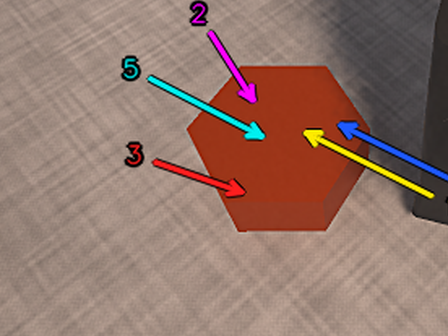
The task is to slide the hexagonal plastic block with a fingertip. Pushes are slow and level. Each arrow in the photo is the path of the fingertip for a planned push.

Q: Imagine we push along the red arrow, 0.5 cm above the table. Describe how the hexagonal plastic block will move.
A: It slides, and turns counterclockwise by about 20° (seen from above).
